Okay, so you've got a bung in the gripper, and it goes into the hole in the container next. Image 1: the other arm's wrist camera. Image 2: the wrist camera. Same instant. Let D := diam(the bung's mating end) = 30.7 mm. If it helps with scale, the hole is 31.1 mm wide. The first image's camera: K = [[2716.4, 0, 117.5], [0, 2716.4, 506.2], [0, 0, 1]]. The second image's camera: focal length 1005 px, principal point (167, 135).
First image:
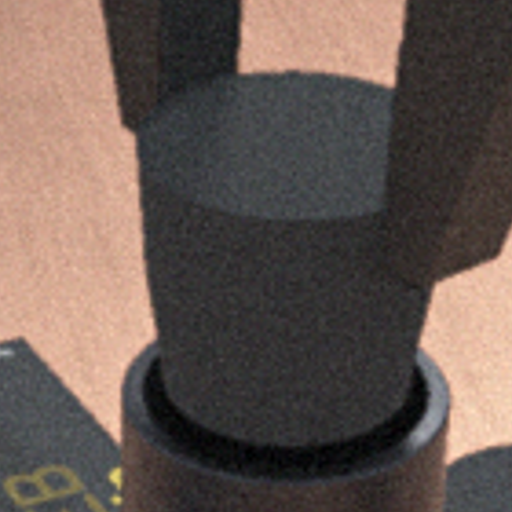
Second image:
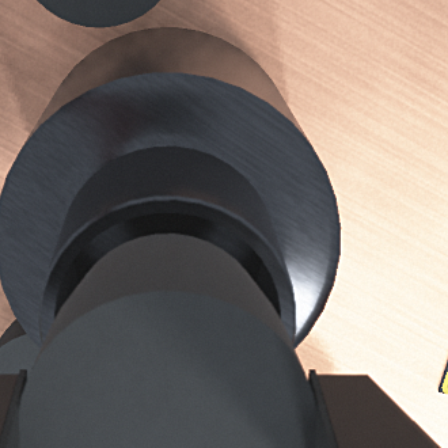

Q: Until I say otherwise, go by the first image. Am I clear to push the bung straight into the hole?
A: Yes. It's lined up and straight, so guide it straight in.

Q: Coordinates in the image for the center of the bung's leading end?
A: (286, 377)

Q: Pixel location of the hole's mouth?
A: (285, 388)

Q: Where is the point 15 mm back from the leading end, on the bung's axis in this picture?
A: (290, 255)

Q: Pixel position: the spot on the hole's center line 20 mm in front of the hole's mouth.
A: (291, 226)

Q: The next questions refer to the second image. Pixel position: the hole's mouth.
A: (167, 321)

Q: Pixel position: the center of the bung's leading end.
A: (167, 325)

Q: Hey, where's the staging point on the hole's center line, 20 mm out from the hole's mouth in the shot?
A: (167, 389)

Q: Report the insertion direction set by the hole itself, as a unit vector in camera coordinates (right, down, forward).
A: [0.00, -0.22, 0.98]

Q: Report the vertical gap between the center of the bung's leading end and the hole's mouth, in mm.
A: 1.5

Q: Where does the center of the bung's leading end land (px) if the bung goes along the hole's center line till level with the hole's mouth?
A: (167, 321)

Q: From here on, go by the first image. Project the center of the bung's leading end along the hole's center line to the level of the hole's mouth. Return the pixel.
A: (285, 388)
